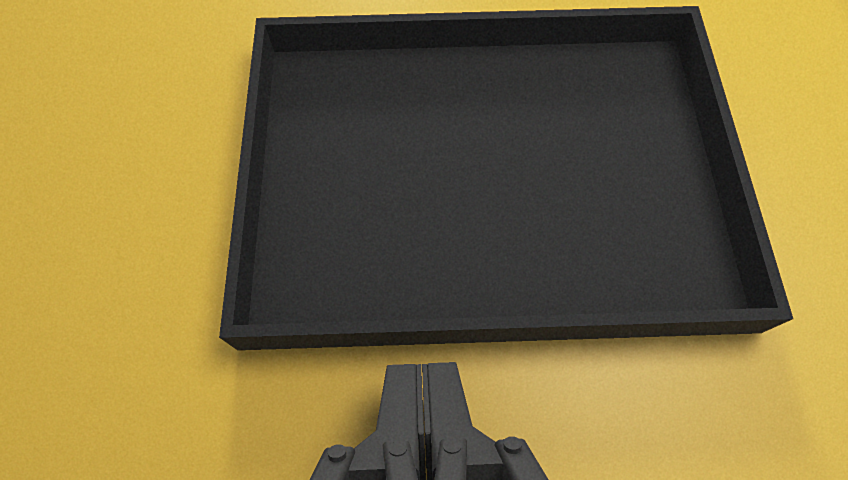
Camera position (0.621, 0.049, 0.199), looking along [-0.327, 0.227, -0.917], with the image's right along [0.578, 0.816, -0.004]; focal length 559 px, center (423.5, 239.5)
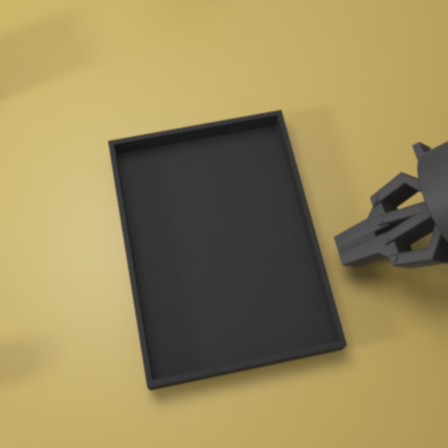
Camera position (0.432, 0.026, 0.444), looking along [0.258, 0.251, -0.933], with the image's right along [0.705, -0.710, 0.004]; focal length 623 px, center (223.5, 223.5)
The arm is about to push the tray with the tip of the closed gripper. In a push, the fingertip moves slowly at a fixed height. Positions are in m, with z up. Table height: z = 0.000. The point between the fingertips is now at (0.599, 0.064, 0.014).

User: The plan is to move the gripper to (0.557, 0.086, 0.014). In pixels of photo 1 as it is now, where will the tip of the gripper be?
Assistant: (407, 258)

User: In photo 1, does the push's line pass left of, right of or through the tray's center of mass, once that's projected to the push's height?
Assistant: Left of it

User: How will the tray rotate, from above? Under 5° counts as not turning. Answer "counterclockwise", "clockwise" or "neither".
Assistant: clockwise

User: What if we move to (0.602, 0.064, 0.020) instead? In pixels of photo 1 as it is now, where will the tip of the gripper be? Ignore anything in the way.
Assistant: (428, 398)
